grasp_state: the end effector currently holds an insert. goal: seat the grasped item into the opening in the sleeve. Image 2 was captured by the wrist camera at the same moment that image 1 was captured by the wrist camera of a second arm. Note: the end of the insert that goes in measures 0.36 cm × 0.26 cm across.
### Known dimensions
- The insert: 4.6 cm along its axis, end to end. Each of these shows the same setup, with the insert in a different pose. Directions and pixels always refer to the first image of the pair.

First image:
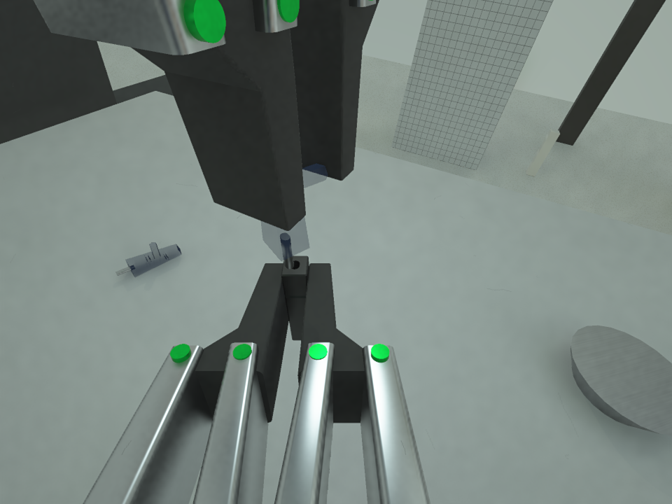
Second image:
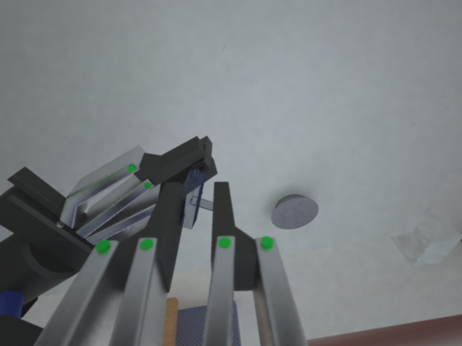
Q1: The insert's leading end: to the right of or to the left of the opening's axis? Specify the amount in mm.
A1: Left, 1.9 mm
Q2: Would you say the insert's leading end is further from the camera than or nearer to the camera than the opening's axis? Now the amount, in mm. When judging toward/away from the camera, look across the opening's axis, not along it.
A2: Nearer, 2.1 mm
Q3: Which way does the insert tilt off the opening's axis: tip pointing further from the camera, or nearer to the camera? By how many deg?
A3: 0 degrees
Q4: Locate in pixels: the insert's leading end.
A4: (289, 265)
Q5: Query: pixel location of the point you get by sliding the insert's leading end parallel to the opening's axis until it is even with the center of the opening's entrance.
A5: (289, 270)

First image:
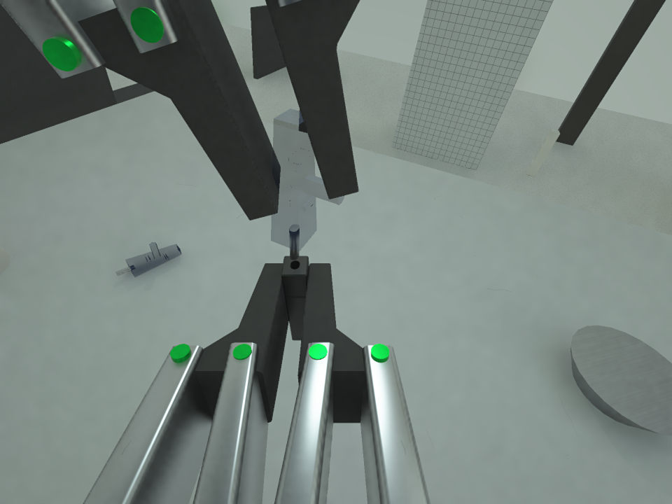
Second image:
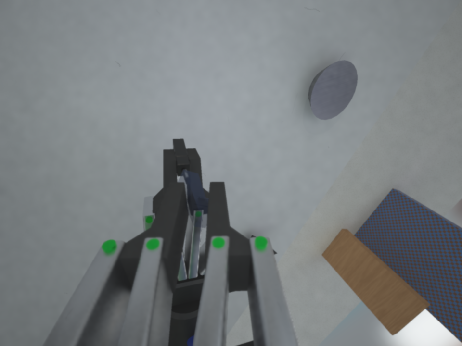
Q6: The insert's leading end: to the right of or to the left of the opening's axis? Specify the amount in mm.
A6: Right, 0.2 mm
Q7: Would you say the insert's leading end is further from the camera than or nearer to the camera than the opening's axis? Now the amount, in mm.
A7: Further, 1.2 mm
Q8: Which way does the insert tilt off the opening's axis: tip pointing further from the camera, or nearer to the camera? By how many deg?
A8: Further, 1 degree
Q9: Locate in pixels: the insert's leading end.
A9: (294, 256)
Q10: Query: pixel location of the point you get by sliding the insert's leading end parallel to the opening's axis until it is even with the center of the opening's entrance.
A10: (295, 262)

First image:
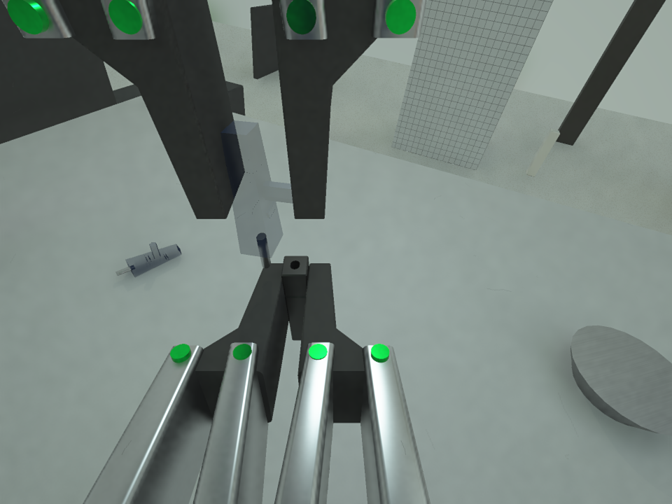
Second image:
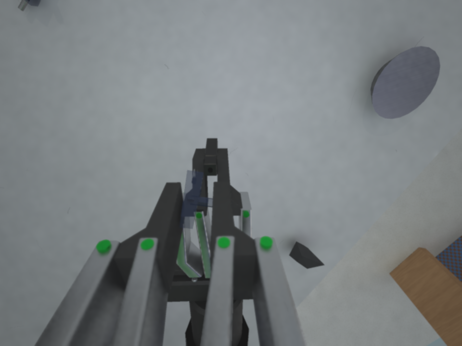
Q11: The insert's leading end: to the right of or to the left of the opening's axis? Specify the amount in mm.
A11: Left, 9.1 mm
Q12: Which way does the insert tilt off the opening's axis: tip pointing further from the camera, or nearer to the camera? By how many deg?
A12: 0 degrees
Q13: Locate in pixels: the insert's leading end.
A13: (266, 264)
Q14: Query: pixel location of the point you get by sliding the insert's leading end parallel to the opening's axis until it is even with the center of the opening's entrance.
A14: (266, 265)

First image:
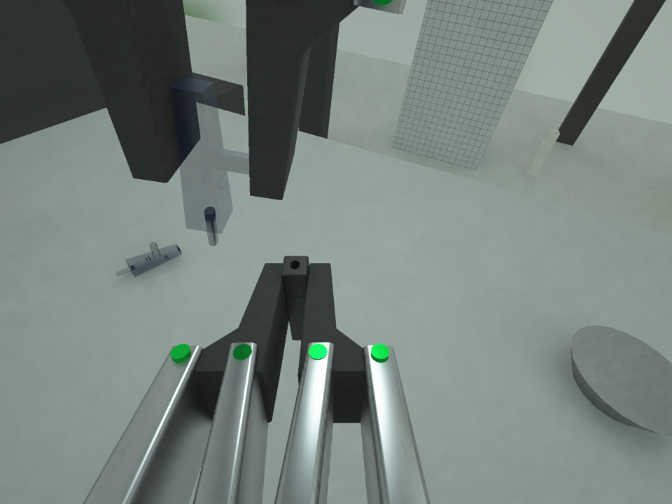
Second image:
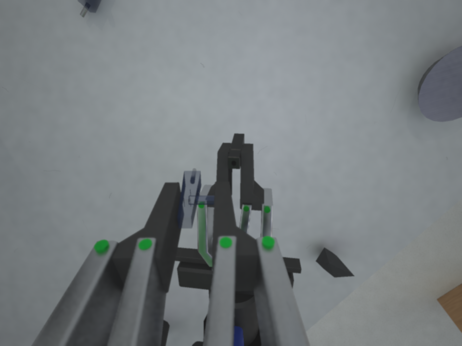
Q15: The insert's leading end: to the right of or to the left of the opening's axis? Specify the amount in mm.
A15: Left, 22.9 mm
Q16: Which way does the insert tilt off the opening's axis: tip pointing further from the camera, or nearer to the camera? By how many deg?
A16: Further, 3 degrees
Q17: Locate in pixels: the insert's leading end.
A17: (213, 242)
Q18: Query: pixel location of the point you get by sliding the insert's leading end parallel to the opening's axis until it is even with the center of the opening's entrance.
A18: (221, 265)

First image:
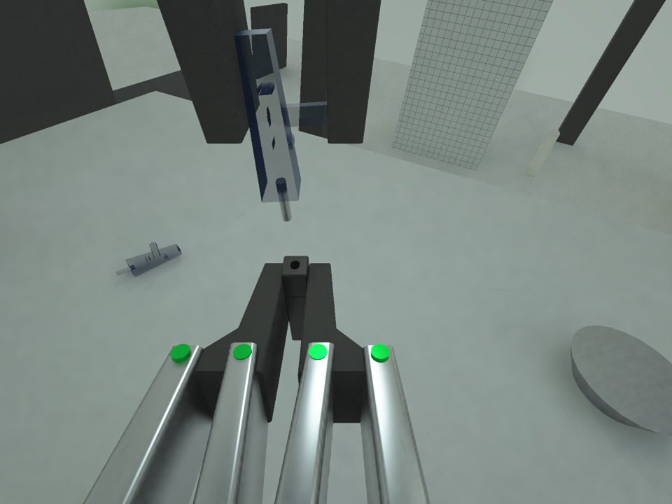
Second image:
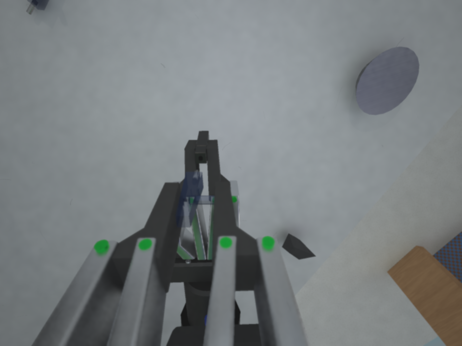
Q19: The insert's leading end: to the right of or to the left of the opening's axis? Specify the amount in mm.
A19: Left, 0.6 mm
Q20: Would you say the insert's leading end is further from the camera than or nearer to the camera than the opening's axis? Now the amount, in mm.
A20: Further, 0.8 mm
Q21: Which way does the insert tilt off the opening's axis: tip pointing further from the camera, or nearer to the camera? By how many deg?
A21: Nearer, 3 degrees
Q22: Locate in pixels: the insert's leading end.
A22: (287, 218)
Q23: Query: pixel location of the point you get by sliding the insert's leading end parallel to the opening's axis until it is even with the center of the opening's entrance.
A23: (293, 263)

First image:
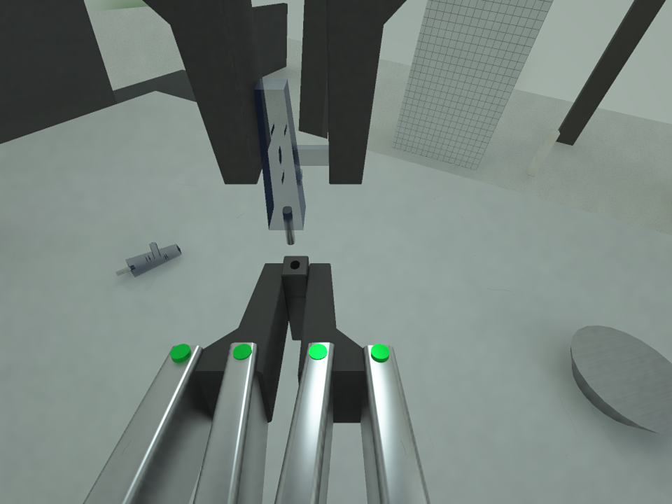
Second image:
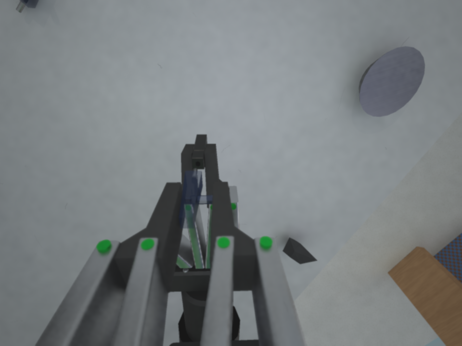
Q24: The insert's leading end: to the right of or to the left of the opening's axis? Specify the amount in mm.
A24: Left, 0.3 mm
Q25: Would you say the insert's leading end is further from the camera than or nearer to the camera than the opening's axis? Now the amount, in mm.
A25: Further, 1.1 mm
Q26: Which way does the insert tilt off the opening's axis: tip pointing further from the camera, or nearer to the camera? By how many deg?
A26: 0 degrees
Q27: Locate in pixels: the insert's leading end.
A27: (291, 241)
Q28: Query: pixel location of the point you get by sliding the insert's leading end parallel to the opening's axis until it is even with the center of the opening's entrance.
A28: (293, 262)
